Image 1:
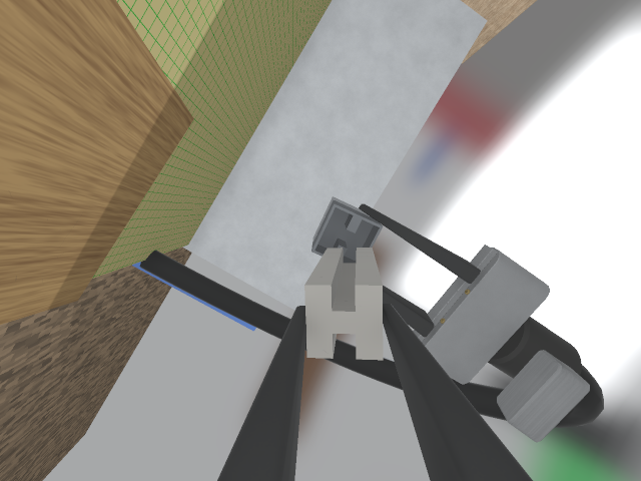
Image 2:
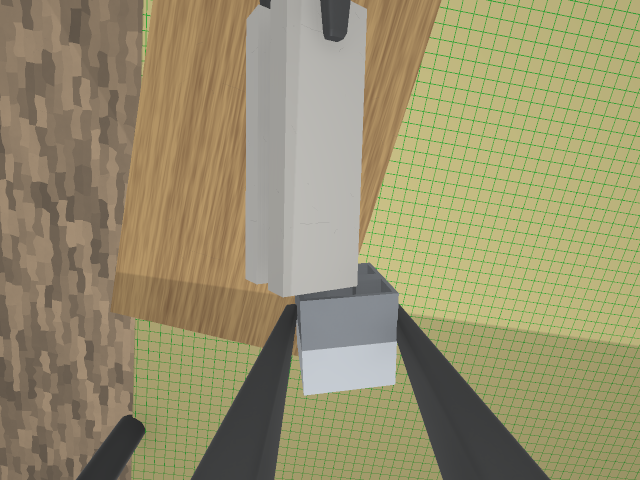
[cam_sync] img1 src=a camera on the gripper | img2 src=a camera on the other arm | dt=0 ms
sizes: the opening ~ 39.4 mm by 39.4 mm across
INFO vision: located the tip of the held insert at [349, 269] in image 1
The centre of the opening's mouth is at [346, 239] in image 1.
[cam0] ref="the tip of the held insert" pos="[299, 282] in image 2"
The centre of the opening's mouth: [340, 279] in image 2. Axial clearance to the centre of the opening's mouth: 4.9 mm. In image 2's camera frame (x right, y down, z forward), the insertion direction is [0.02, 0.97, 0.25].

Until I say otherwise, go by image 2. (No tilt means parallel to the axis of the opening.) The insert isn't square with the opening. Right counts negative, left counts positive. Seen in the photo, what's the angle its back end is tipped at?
-3°
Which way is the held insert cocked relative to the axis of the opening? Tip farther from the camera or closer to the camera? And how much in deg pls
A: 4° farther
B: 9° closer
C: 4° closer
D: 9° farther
B
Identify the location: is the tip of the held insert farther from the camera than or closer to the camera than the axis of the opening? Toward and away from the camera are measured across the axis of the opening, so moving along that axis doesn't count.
closer
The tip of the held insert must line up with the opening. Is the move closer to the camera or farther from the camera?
farther
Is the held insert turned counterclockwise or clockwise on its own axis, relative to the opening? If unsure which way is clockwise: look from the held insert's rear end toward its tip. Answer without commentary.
counterclockwise
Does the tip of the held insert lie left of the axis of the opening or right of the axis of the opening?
left
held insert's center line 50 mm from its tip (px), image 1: [347, 286]
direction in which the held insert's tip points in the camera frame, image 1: [0.12, -0.13, 0.98]
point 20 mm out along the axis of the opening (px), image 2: [339, 240]
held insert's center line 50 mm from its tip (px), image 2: [301, 168]
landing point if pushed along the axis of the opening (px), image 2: [300, 292]
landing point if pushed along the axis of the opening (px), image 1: [349, 267]
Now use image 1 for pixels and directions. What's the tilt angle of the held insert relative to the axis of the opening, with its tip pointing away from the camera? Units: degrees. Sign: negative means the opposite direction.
8
